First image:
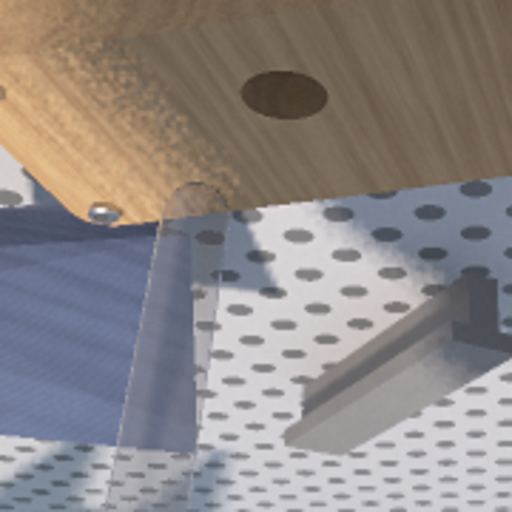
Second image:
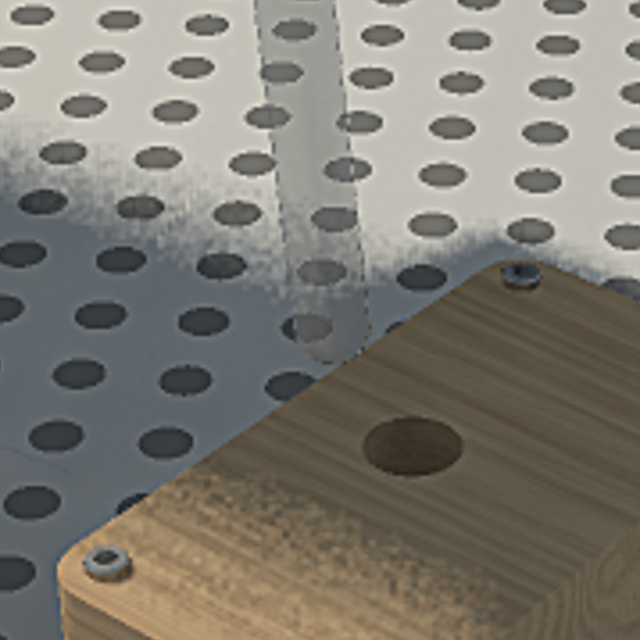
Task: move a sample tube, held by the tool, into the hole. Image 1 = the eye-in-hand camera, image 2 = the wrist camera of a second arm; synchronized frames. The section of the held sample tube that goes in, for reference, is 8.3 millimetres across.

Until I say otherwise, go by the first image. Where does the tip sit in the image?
(200, 189)

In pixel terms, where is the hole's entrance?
(284, 95)

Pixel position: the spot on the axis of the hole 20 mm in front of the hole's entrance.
(273, 230)

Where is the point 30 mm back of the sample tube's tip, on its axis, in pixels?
(162, 414)

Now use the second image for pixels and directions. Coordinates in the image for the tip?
(335, 360)

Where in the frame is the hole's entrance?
(412, 446)

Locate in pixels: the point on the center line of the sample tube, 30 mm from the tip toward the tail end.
(306, 106)

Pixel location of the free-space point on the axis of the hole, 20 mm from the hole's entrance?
(411, 299)

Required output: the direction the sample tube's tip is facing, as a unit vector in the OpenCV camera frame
[0.06, 0.86, 0.51]

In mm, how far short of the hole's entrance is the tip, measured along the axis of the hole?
15 mm

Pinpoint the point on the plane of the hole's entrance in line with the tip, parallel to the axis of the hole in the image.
(338, 469)

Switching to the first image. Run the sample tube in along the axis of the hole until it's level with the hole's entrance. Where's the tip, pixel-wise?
(213, 90)

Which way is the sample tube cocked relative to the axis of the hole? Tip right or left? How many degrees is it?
right, 1.4°

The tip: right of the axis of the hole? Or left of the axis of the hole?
left

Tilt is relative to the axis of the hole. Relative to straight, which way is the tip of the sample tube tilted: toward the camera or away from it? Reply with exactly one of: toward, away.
away

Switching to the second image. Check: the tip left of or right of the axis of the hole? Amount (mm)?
left, 8 mm

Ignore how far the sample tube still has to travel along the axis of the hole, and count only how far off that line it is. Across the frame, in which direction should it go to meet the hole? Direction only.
right

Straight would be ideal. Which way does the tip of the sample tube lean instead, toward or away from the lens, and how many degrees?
Toward the lens, 6.4°

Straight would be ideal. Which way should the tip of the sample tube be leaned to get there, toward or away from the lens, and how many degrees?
Away from the lens, 6.4°
